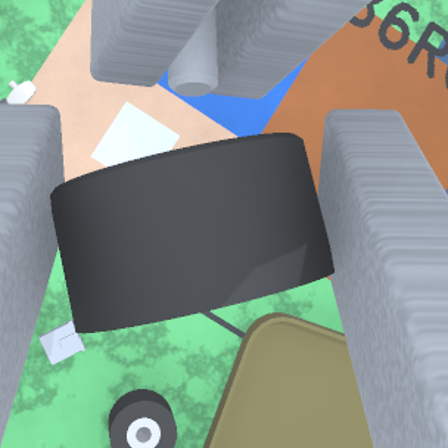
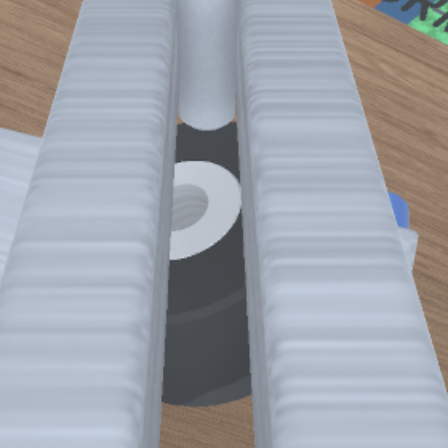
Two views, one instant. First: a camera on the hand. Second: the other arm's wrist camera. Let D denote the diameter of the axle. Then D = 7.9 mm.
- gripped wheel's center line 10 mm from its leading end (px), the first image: [191, 232]
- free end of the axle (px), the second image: [207, 118]
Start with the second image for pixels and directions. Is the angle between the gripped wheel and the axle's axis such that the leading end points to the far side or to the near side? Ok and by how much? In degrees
7° to the near side
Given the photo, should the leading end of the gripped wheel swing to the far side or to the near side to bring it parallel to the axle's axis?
far side
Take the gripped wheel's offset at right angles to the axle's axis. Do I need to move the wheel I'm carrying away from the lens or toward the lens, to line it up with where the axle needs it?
I need to move it away from the lens.
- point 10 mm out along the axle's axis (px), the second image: [207, 175]
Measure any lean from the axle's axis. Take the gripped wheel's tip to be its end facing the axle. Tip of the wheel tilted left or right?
Left
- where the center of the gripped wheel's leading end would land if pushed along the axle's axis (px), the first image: [174, 80]
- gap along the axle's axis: 13.5 mm
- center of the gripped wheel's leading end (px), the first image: [175, 164]
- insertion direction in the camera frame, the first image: [-0.03, -0.94, 0.35]
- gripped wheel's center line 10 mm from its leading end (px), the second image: [197, 251]
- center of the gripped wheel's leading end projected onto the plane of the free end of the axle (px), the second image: [178, 130]
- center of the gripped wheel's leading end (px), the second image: [179, 206]
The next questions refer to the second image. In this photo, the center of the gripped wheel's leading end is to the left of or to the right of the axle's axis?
left
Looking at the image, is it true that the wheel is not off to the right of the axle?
Yes
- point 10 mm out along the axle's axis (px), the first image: [194, 150]
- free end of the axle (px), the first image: [193, 89]
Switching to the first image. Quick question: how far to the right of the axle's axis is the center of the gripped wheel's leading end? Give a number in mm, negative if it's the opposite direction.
-2.9
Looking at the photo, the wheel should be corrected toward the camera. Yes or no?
No
